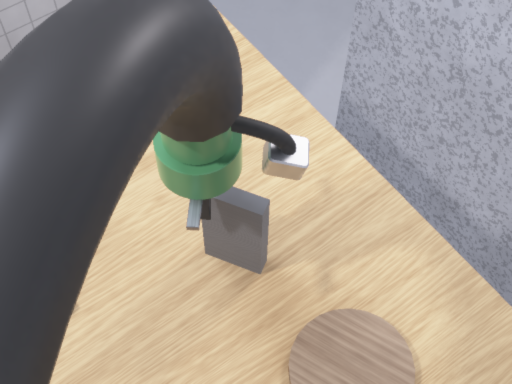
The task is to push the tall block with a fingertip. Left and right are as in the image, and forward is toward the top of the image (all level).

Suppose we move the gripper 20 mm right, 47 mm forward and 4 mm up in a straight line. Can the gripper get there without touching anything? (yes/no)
no
